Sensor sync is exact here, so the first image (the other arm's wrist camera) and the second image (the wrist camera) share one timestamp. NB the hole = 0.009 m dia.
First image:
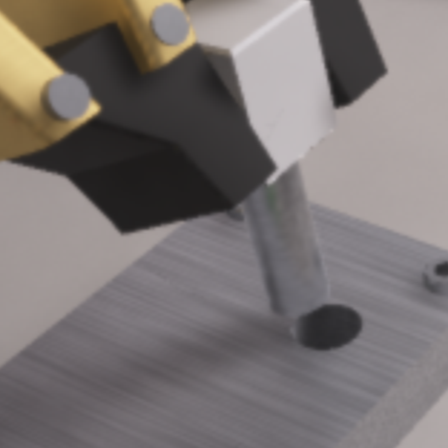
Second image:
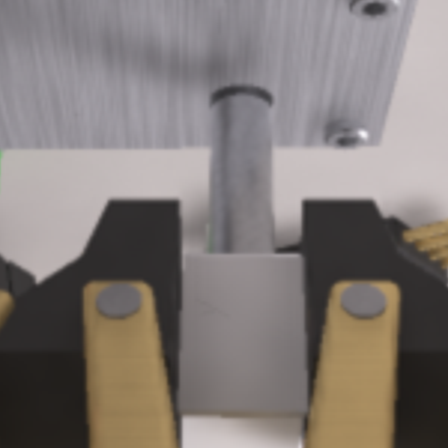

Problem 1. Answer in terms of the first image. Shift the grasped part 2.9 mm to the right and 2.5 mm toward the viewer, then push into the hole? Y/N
No. Swing the grasped part's tail end 5° to the right and 2° toward the viewer, pivoting on its tip. Then make that move, and slide it straight in.
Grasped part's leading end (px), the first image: [299, 296]
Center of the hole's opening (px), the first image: [327, 326]
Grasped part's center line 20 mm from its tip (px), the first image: [265, 167]
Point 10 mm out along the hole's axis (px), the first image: [319, 266]
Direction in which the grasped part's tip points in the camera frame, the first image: [0.09, 0.82, 0.57]
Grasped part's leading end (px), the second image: [241, 112]
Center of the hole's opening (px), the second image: [240, 101]
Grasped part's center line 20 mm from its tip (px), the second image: [241, 255]
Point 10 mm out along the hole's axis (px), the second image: [242, 170]
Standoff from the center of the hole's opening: 3.7 mm
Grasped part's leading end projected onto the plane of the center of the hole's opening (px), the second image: [240, 87]
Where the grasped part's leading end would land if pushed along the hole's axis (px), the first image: [302, 317]
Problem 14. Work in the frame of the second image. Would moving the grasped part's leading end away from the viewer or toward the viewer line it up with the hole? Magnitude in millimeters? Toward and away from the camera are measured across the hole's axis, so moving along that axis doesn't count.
Away, 3.8 mm
